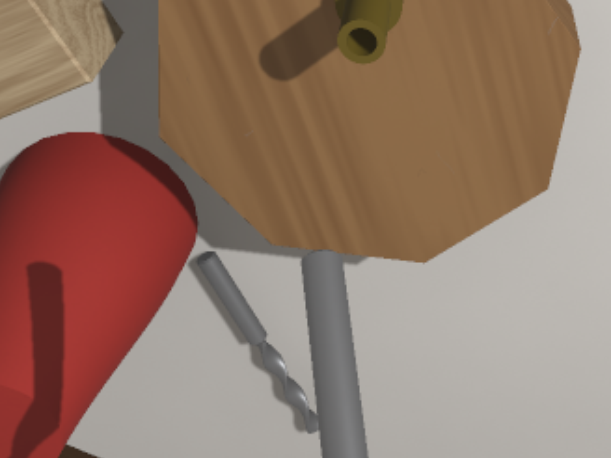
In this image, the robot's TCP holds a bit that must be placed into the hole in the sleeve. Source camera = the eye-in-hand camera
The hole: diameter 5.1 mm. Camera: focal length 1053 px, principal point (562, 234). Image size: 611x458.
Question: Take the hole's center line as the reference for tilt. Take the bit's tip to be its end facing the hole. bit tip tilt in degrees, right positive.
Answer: -15
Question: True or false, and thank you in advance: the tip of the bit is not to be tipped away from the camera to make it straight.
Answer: False
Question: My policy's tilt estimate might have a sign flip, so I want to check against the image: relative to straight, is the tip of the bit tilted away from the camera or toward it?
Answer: The tip is tilted toward the camera.
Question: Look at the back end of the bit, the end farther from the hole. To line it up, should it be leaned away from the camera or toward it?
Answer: Toward it
